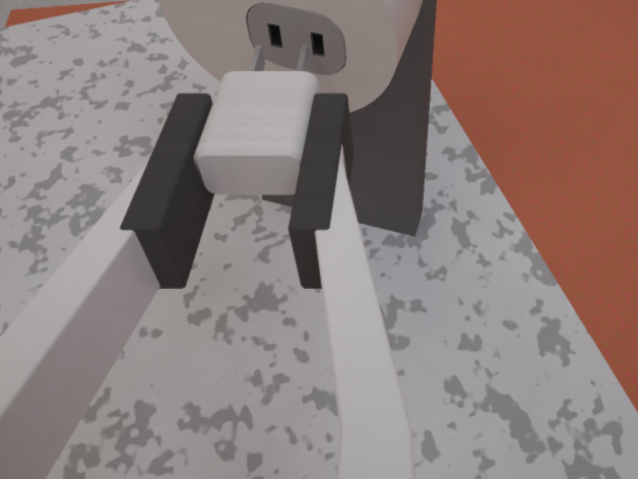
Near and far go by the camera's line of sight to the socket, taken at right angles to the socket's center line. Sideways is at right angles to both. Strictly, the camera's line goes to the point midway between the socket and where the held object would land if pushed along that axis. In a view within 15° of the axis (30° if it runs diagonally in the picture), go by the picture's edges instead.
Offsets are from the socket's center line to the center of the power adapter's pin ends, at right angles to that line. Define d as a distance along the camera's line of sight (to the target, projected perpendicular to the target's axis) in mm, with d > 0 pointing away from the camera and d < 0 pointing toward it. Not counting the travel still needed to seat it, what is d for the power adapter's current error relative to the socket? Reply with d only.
3.4
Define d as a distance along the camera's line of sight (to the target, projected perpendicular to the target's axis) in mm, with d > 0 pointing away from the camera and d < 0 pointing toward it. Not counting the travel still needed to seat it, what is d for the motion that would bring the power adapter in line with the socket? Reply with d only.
-3.4
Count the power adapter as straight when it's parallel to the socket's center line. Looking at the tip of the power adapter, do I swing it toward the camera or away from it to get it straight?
Toward
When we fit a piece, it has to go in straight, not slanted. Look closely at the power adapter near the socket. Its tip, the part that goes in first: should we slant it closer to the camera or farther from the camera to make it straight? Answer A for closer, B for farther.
A
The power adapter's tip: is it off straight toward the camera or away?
Away, by 11°.
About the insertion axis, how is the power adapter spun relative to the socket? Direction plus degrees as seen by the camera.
CCW 3°
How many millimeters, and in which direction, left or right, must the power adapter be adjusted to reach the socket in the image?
1.1 mm, right
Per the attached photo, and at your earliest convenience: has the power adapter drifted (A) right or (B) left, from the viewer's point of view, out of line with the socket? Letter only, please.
B
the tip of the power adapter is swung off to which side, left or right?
left
